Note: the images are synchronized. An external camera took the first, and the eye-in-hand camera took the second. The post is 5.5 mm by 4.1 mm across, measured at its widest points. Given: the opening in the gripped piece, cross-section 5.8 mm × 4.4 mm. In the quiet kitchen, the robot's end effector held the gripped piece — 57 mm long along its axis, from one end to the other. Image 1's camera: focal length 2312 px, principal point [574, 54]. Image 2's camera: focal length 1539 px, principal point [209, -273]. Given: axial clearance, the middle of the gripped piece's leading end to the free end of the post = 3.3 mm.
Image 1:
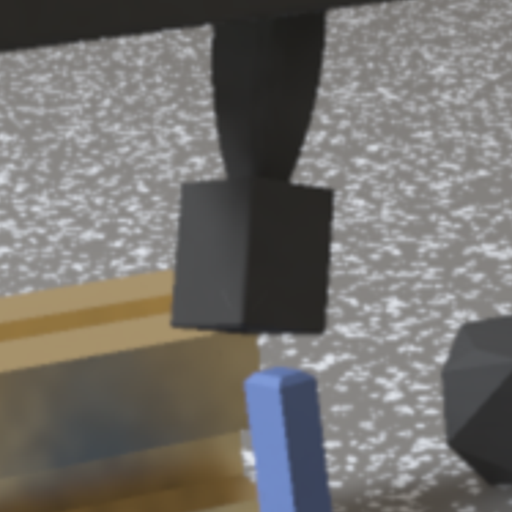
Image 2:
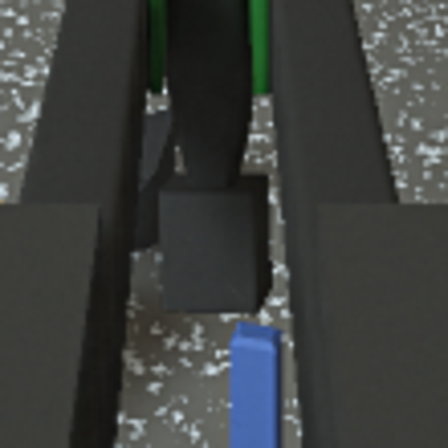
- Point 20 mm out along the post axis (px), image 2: [256, 178]
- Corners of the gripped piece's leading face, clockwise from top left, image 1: [166, 327], [241, 326], [329, 335], [253, 336]
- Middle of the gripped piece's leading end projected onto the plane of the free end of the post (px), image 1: [252, 366]
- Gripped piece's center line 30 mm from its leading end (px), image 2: [210, 40]
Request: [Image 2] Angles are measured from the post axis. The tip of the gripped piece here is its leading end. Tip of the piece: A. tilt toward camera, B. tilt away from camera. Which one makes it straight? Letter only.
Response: B
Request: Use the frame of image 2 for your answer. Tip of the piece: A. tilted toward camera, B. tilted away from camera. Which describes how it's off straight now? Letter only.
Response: A
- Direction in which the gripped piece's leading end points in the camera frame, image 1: [-0.05, 0.98, -0.18]
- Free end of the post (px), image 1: [279, 371]
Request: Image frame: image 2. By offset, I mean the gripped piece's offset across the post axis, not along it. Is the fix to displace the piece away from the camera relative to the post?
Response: No
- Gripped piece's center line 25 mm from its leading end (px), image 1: [266, 64]
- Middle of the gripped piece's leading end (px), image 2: [218, 300]
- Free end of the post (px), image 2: [256, 331]
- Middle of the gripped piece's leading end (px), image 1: [247, 331]
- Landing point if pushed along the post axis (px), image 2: [218, 325]
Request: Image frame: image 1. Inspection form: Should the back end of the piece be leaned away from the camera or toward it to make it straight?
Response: The back end should be leaned 14.5° toward the camera.
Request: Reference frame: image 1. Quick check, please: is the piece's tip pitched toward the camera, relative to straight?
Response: Yes
